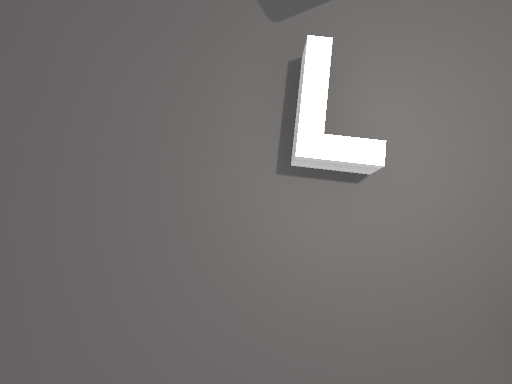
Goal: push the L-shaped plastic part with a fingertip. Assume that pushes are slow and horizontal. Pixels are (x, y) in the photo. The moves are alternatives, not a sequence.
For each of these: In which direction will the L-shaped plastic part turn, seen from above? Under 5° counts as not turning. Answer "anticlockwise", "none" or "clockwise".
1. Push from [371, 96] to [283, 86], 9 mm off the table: anticlockwise
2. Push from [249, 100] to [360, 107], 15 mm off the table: clockwise
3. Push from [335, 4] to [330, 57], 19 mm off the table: none
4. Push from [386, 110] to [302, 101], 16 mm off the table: anticlockwise
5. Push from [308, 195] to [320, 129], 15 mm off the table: none
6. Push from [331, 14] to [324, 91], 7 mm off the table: none
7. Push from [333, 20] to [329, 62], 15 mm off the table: none
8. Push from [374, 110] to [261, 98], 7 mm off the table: anticlockwise
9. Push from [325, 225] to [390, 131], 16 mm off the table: anticlockwise
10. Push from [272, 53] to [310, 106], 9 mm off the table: clockwise
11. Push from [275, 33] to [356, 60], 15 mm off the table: clockwise
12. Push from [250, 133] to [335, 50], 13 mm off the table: clockwise
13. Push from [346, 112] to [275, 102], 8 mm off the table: anticlockwise
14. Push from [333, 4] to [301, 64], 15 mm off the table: anticlockwise
